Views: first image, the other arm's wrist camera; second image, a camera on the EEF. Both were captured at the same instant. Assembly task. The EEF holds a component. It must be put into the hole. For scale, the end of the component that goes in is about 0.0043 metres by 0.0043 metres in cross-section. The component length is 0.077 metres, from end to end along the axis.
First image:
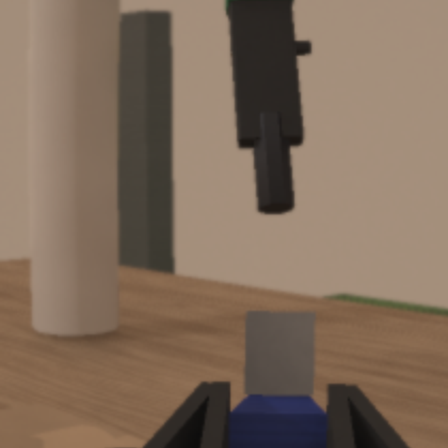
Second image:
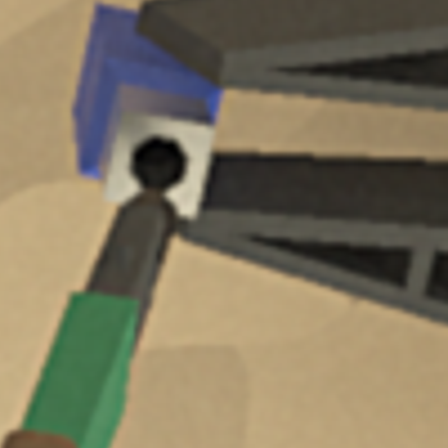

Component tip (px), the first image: (276, 209)
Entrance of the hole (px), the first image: (281, 313)
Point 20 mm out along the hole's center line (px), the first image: (284, 141)
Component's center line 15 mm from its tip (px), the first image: (266, 91)
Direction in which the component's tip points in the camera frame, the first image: [0.08, 0.95, -0.30]
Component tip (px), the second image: (151, 214)
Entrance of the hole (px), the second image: (158, 164)
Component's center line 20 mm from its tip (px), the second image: (112, 313)
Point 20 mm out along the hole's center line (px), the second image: (173, 237)
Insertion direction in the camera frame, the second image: [-0.02, -0.26, 0.97]
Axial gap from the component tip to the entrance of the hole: 12 mm
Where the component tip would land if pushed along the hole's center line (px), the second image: (143, 170)
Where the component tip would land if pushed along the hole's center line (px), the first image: (274, 313)

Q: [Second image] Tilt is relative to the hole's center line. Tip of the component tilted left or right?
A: Right

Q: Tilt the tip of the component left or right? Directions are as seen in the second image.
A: Left

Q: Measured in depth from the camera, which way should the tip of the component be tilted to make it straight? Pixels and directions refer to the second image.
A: Away from the camera

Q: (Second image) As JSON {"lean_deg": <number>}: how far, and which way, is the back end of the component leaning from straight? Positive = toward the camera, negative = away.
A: {"lean_deg": -2}

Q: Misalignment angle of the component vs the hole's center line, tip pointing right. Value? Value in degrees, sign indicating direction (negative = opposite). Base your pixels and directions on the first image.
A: 6

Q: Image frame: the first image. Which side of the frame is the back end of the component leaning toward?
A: Left
